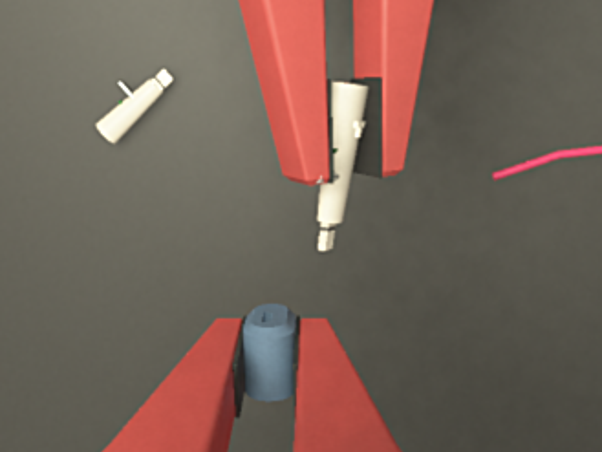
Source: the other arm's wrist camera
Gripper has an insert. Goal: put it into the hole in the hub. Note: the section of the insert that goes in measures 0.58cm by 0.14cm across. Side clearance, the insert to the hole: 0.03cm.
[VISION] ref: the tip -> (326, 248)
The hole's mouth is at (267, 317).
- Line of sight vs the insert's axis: 76°
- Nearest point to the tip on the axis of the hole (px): (266, 281)
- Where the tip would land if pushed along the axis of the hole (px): (326, 279)
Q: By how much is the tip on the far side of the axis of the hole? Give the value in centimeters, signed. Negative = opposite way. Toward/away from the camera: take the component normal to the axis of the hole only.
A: 2.70
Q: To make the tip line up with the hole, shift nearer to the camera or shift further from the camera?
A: Nearer
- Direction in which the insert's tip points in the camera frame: [-0.13, 0.94, 0.31]
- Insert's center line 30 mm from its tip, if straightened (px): (326, 126)
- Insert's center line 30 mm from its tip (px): (343, 127)
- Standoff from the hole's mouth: 0.80 cm
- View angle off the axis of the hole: 70°
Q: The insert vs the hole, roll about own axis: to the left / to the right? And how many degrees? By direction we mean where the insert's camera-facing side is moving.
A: Can't tell exactly from this view: probably between 41° left and 3° left. I'd look again from closer, or from another side.
